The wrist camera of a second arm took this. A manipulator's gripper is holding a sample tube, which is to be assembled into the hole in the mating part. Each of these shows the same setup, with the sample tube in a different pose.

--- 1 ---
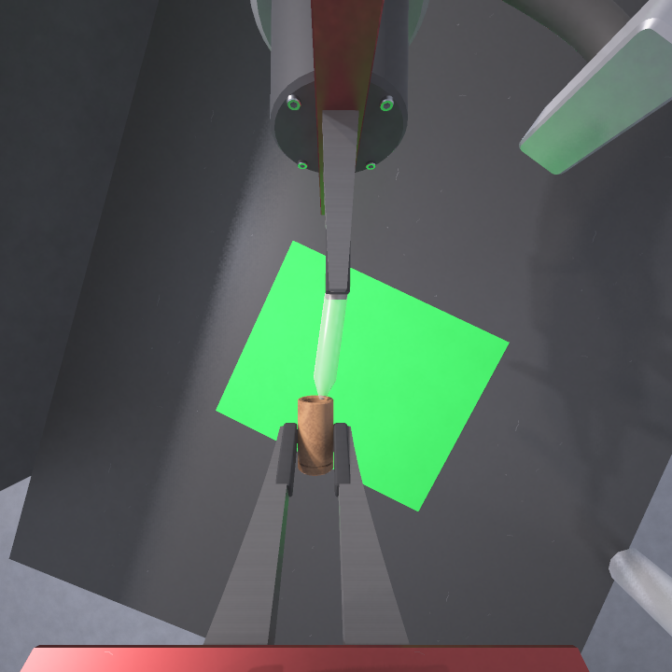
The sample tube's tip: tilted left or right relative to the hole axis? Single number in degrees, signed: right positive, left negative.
-8

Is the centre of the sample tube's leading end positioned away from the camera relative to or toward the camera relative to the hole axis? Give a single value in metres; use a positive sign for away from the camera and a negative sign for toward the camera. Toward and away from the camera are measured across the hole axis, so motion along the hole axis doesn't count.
-0.001

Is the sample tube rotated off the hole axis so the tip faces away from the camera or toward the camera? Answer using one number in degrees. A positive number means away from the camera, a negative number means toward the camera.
0

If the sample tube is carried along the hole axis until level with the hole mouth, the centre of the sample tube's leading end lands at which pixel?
(322,399)

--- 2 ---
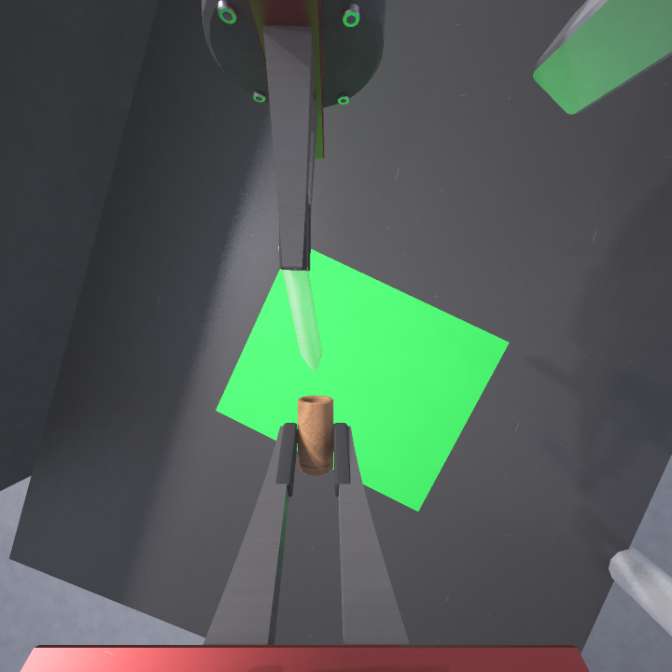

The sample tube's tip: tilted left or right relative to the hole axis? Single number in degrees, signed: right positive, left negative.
10

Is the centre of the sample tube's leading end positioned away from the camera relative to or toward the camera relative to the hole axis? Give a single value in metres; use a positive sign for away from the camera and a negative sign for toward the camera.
0.005

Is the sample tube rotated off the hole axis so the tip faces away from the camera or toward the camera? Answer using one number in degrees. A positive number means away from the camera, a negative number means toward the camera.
21

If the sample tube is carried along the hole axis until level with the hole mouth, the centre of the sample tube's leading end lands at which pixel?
(315,396)
